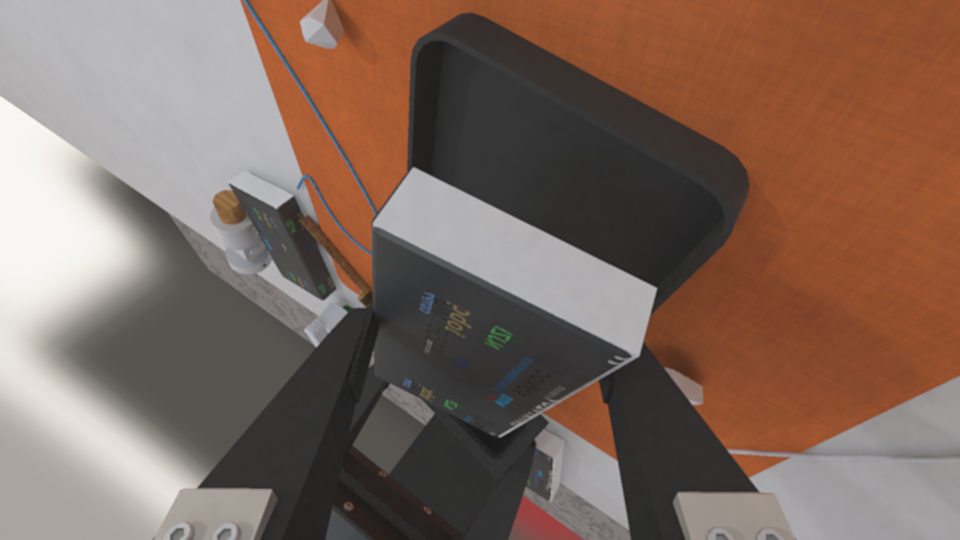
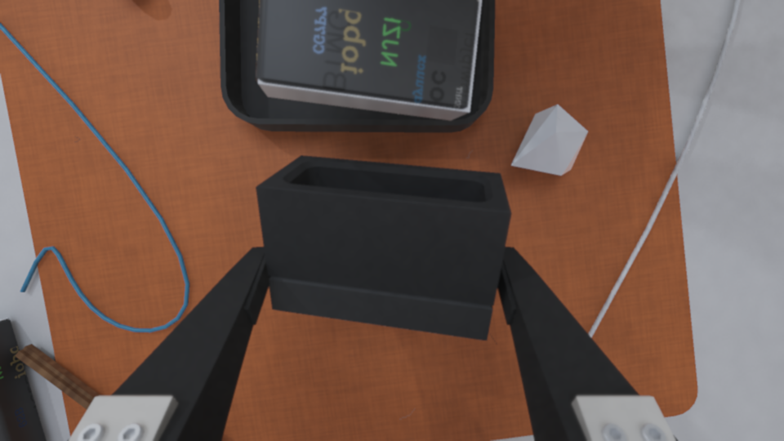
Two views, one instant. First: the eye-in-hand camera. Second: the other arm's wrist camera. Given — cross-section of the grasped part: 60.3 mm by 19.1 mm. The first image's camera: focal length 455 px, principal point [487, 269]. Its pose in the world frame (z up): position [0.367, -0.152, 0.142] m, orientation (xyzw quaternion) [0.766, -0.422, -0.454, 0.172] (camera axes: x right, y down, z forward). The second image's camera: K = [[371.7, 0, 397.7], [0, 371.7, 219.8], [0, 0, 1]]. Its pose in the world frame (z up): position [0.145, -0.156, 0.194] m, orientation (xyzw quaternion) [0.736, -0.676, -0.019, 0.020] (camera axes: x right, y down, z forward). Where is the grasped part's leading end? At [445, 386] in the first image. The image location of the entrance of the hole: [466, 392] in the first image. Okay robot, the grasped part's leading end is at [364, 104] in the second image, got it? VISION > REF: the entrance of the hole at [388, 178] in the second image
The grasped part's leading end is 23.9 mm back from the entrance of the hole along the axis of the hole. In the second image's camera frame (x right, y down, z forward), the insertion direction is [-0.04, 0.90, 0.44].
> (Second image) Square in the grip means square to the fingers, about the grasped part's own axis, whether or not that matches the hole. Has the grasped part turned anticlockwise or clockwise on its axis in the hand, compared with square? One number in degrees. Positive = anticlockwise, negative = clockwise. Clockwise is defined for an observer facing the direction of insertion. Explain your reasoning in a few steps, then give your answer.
Across its tip, its midline runs from [261, 90] to [458, 116]
Square in the fingers, that would run from [263, 81] to [439, 120]
So it's rolled about 23° clockwise
So: -23
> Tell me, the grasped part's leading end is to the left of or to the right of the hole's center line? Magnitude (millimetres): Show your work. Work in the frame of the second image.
Tip at [364, 104], hole at [388, 178]
Gap along the axis ≈ 23.9 mm
Pushed straight in, it lands at [364, 179]
Its miss has a component of 24.2 px to the left
Scale that way ≈ 3.02 px/mm
Offset = 24.2 / 3.02 = 8.0 mm
So: 8.0 mm left
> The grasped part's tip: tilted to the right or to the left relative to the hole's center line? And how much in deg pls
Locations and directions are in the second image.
4 deg left
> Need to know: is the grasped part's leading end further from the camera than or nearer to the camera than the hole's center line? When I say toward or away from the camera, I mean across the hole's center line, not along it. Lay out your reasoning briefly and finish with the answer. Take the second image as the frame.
Tip at [364, 104], hole at [388, 178]
Gap along the axis ≈ 23.9 mm
Pushed straight in, it lands at [364, 179]
Its miss has a component of 1.1 px nearer to the camera
Scale that way ≈ 1.03 px/mm
Offset = 1.1 / 1.03 = 1.1 mm
So: nearer
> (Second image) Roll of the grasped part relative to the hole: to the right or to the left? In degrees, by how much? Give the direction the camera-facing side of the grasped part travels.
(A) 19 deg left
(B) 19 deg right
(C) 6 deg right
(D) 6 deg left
B
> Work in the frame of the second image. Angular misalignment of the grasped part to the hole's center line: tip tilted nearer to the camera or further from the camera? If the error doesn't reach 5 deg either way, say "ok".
nearer
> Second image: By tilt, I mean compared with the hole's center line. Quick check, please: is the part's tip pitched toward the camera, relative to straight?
Yes
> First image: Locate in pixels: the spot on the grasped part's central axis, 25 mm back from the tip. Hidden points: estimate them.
[453, 371]
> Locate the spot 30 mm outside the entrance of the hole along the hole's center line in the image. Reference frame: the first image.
[460, 395]
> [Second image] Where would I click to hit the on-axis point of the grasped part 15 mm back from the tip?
[369, 52]
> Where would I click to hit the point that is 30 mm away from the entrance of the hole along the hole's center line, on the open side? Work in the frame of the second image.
[392, 83]
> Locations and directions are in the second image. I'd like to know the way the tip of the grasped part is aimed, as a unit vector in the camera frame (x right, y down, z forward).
[-0.09, 0.99, 0.10]
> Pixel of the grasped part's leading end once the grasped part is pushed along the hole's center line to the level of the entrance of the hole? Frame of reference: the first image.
[451, 385]
